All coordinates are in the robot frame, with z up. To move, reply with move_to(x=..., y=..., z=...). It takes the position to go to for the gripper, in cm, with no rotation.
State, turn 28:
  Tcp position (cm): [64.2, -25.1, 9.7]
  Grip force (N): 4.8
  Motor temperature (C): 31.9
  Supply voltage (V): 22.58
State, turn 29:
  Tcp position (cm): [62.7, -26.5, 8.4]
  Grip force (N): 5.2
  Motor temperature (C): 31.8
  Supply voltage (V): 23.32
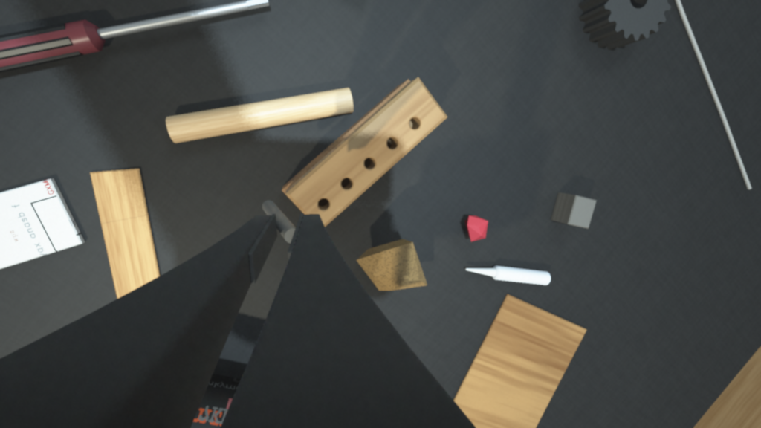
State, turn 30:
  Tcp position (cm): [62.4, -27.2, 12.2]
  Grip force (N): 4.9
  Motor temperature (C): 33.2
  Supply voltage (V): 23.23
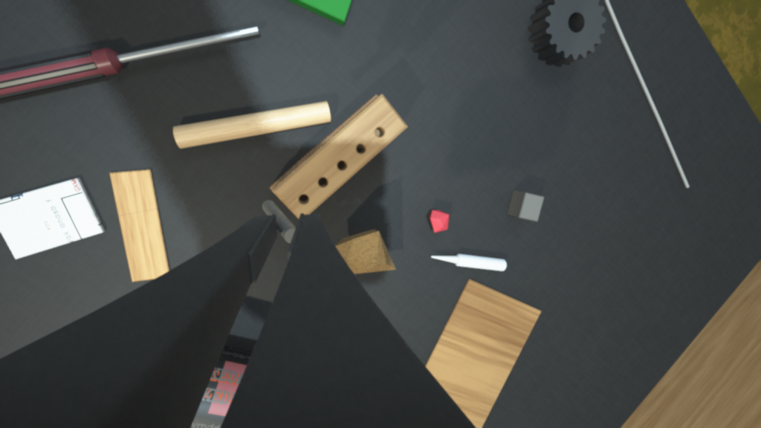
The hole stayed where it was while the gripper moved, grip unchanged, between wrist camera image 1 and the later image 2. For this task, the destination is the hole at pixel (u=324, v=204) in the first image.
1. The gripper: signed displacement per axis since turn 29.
[-0.3, -0.7, 3.8]

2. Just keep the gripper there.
move_to(x=62.4, y=-27.2, z=12.2)
